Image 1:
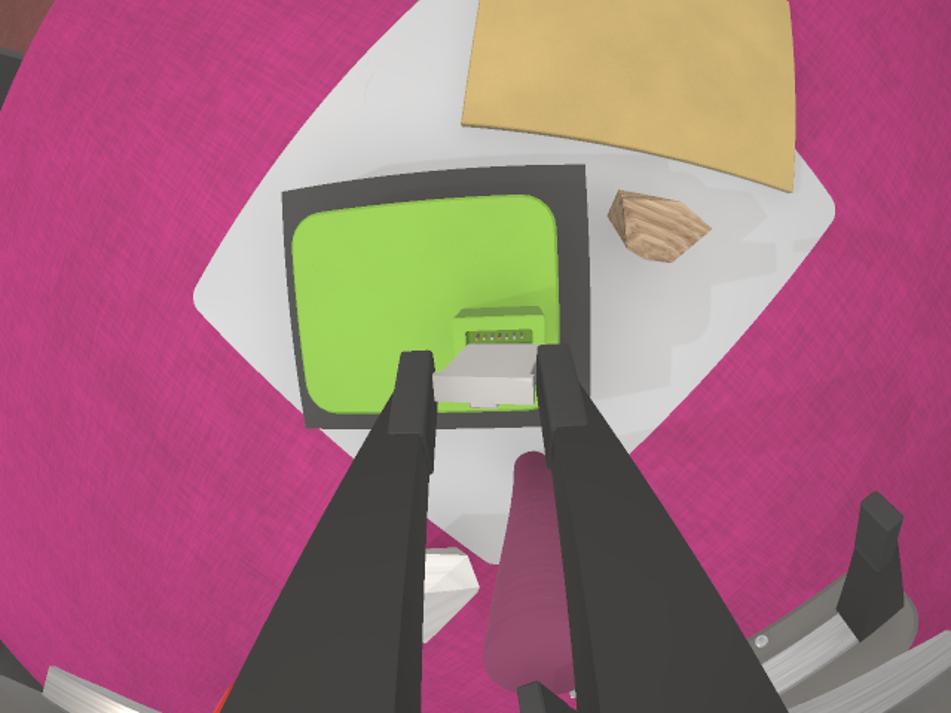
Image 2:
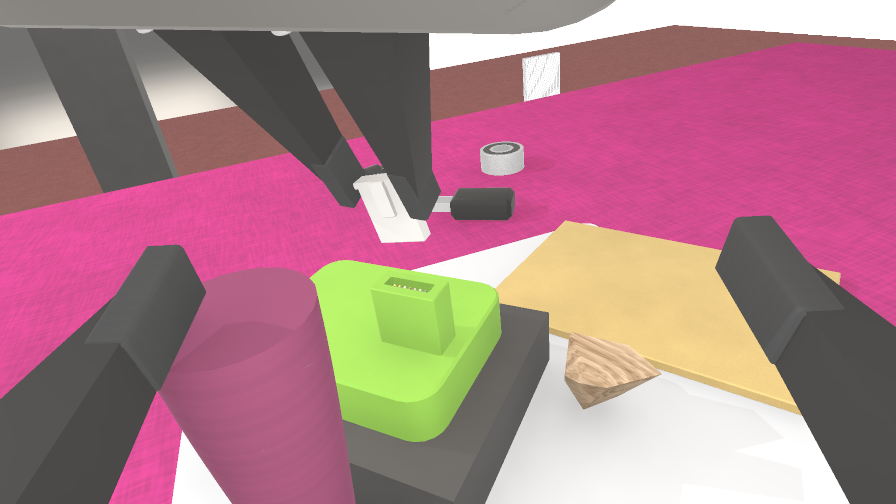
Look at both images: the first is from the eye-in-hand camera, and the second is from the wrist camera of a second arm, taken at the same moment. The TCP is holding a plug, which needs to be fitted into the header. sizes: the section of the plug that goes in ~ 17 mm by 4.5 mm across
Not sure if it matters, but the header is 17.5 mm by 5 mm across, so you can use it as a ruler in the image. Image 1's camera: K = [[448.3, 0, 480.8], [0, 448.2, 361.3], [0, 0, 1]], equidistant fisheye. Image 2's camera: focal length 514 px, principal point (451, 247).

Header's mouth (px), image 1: (499, 339)
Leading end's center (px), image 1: (504, 353)
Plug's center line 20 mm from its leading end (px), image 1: (483, 386)
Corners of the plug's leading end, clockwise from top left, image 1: (467, 343), (542, 343), (543, 363), (468, 362)
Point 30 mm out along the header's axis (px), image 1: (494, 366)
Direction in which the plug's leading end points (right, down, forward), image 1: [0.24, -0.31, 0.92]
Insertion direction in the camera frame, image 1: [0.07, -0.23, 0.97]
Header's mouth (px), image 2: (409, 284)
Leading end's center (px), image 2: (405, 238)
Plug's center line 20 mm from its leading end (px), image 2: (383, 182)
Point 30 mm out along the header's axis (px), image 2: (395, 203)
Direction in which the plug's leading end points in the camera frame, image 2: [0.30, 0.83, 0.46]
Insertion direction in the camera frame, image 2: [0.10, 0.87, 0.48]
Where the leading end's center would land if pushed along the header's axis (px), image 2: (413, 285)
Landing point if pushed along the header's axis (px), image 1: (505, 339)
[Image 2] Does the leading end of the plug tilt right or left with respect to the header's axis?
Right
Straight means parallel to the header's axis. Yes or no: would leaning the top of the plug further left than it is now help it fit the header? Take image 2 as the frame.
no
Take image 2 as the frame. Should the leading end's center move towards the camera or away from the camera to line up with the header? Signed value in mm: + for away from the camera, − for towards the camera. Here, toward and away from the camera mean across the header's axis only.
1.0
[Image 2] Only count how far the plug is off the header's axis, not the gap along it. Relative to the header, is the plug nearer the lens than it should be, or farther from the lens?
Nearer
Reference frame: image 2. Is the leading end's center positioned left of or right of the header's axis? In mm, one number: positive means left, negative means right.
-1.5
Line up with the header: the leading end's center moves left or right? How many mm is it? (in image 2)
Left, 1.5 mm
